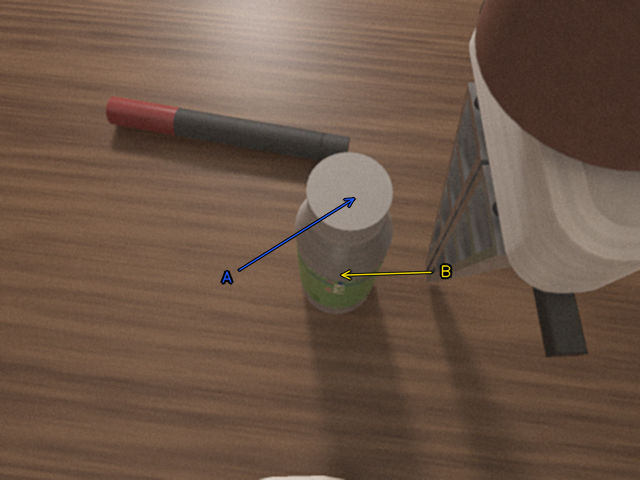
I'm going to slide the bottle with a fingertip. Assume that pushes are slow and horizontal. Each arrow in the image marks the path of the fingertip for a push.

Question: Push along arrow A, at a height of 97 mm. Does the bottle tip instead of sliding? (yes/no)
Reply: yes
